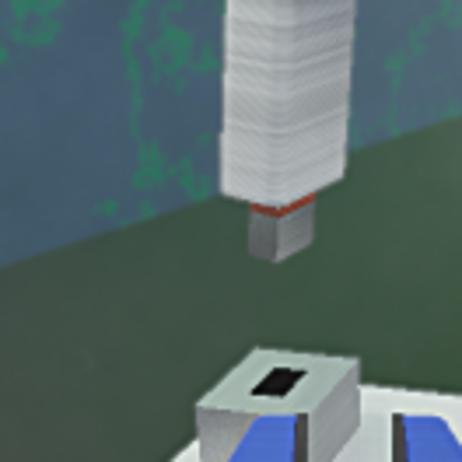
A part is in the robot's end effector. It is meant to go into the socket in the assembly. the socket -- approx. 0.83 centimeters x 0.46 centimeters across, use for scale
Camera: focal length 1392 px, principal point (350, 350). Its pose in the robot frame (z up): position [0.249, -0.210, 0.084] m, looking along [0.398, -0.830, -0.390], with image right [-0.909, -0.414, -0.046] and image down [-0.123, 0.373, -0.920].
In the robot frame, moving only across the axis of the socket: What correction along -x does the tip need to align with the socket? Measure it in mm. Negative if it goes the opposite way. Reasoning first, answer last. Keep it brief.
Move right ≈ -1.3 mm, along [-0.88, -0.48, 0.00]
Move to the far side ≈ 2.7 mm, along [0.48, -0.88, 0.00]
x: -1.3 × -0.88 + 2.7 × 0.48 = 2.4 mm
Answer: -2.4
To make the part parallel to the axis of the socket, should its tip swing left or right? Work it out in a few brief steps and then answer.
Tip at (280, 249)
20 mm back along its center line: (289, 77)
If it were straight, that would be at (268, 75)
The difference has a component of 20.3 px right
At about 9.22 px/mm, that's 20.3 / 9.22 = 2.2 mm
Its tail end leans asin(2.2 / 20) = 6° that way, so its tip points left
Answer: Right
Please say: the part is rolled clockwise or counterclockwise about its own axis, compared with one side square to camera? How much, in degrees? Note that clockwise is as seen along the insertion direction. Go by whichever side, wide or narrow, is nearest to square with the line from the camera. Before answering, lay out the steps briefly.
Across its tip, its midline runs from (266, 245) to (294, 253)
Square to the camera, that would run from (263, 248) to (297, 250)
So it's rolled about 32° clockwise
Answer: Clockwise, 32°
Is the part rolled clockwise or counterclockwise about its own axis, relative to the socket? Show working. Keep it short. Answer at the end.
Across its tip, its midline runs from (266, 245) to (294, 253)
Matched to the socket, that would run from (265, 246) to (296, 252)
So it's rolled about 10° clockwise
Answer: Clockwise
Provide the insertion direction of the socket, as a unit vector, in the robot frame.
[0.00, 0.00, -1.00]
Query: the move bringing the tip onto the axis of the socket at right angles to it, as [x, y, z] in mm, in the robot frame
[2.4, -1.7, 0.0]
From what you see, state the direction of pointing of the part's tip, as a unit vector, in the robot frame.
[0.12, 0.00, -0.99]
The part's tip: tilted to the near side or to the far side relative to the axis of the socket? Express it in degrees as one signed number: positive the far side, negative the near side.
3
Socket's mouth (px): (279, 382)
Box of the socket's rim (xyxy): [247, 366, 309, 398]
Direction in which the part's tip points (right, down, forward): [-0.07, 0.90, 0.43]
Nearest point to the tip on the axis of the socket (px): (268, 242)
